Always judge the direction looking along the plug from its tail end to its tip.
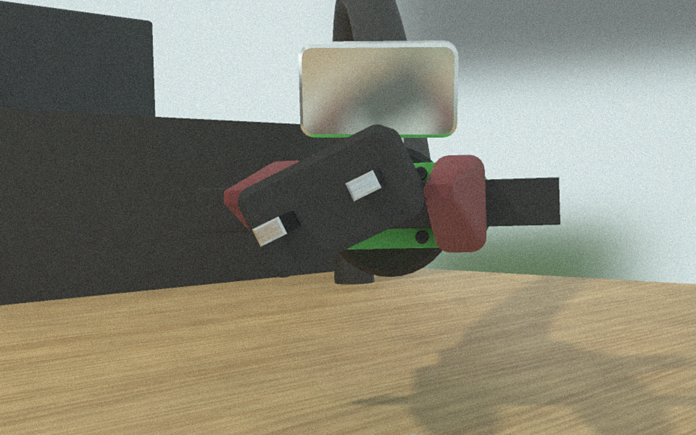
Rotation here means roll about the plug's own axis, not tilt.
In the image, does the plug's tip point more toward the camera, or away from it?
toward

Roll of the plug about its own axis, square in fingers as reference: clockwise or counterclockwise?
clockwise

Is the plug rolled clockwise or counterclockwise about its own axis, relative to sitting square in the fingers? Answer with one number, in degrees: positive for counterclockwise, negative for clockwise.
-24
